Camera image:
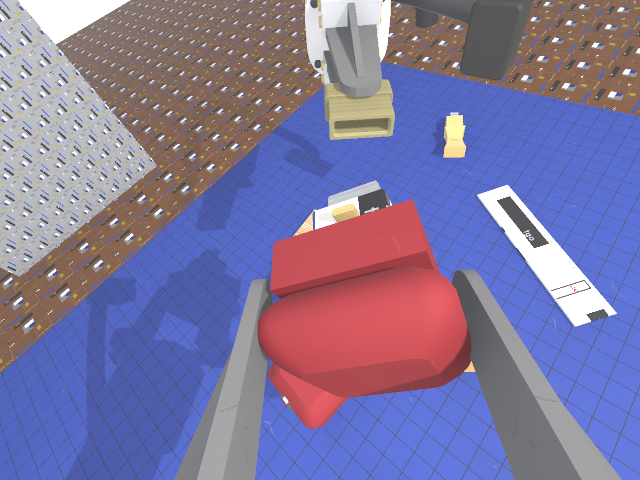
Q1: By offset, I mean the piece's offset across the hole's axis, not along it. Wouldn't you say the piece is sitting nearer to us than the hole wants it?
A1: No
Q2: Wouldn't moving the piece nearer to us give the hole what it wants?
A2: Yes
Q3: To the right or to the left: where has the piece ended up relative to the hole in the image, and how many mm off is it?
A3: To the left, 6.9 mm
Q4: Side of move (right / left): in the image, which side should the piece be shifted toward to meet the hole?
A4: Right
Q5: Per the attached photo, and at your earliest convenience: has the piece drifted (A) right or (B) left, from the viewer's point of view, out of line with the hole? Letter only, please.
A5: B
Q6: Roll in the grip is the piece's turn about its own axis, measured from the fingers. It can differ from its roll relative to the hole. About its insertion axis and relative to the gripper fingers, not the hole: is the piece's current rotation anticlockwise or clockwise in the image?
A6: anticlockwise
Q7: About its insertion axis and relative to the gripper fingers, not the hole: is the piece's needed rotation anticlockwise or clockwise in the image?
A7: clockwise
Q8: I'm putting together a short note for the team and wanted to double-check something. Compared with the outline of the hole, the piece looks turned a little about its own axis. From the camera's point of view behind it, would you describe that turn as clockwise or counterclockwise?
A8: Counterclockwise
